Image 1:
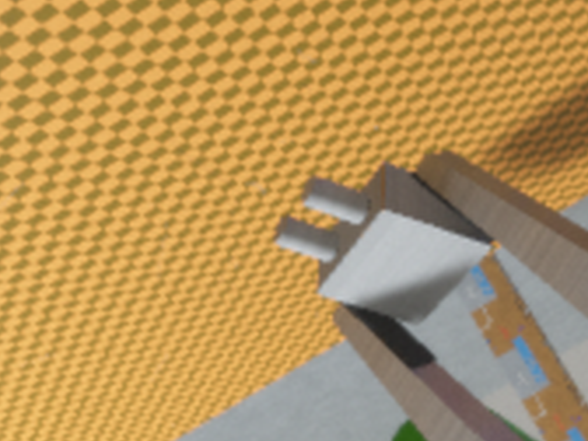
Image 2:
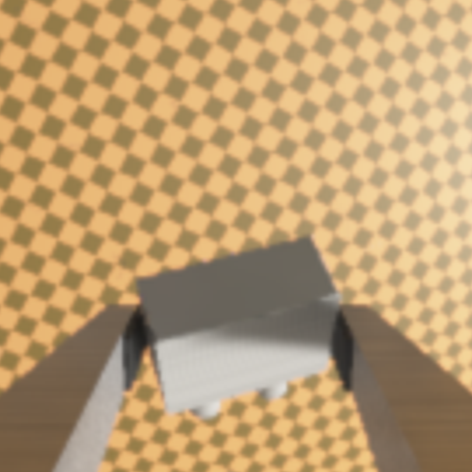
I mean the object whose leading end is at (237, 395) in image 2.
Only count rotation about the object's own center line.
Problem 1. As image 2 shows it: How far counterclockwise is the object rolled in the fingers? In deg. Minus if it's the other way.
18
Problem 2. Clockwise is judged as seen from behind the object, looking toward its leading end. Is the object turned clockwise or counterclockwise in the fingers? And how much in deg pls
18 deg counterclockwise
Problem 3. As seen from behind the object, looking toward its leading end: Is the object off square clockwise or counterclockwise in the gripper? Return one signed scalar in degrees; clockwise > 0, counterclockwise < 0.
-18
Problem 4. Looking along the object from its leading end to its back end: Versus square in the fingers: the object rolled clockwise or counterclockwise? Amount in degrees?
18 deg clockwise
